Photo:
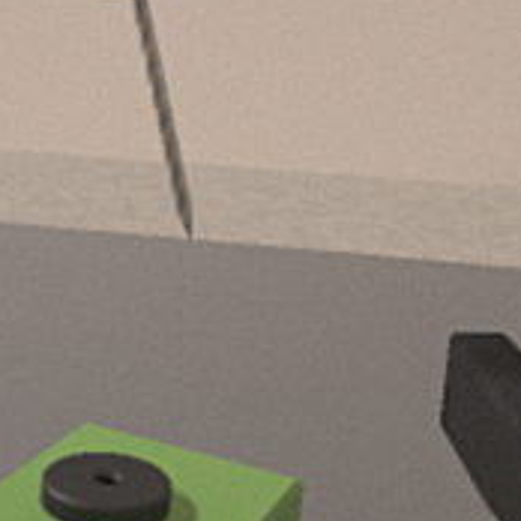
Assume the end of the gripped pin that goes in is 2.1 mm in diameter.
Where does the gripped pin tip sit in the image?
[190, 238]
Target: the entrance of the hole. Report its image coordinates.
[107, 477]
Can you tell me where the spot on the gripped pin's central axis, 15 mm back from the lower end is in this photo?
[164, 118]
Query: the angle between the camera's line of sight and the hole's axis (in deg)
65°
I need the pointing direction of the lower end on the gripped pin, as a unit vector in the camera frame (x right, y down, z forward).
[0.22, 0.97, 0.14]
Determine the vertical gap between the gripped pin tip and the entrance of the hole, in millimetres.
30 mm
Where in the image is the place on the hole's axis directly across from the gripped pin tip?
[126, 244]
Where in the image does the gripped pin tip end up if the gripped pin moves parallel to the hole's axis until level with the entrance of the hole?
[169, 465]
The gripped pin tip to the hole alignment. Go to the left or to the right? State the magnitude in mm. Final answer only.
Left, 8 mm
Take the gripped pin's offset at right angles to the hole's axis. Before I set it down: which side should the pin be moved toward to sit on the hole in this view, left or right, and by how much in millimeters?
Left, 8 millimeters
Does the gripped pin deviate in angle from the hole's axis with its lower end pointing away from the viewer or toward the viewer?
Toward
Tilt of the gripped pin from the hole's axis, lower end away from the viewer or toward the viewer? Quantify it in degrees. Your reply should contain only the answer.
Toward, 5°
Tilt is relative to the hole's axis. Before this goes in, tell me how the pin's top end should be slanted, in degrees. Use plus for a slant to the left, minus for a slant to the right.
-17°
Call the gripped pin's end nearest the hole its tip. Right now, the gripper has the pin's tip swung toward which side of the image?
Right
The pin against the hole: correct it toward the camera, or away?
toward the camera
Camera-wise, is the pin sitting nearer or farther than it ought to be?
farther
